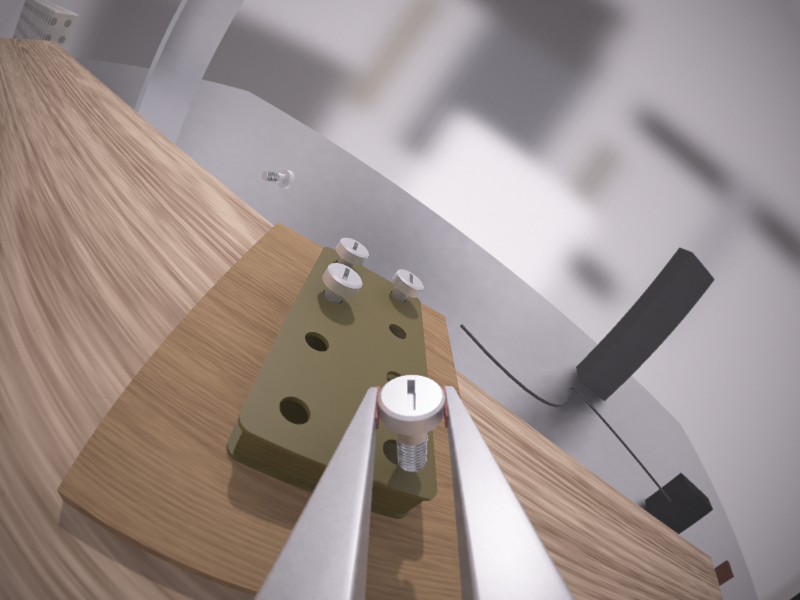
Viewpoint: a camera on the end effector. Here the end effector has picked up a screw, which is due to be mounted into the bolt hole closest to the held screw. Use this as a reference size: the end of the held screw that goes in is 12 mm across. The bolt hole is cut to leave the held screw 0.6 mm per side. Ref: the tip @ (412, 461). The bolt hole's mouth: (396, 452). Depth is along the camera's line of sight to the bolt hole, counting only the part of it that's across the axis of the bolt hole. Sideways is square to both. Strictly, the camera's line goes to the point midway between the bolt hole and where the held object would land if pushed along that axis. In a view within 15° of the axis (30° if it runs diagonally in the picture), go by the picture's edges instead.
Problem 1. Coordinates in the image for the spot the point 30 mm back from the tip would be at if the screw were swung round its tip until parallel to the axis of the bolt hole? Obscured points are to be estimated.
(458, 421)

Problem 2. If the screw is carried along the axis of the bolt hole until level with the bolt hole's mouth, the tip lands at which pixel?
(405, 466)

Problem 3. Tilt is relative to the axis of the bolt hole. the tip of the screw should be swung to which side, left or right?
left

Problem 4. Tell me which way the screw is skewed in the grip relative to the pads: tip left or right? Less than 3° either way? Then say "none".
none

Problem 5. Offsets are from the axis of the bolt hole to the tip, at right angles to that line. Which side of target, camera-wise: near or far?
Near.

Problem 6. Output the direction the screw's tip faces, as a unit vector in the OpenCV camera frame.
[0.03, 0.89, 0.46]

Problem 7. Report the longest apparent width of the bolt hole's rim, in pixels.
31 px

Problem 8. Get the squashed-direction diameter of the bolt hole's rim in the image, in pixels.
21 px

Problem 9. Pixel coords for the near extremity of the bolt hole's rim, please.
(387, 459)

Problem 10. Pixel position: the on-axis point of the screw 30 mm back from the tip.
(411, 411)

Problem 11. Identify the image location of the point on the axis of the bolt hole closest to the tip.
(402, 446)
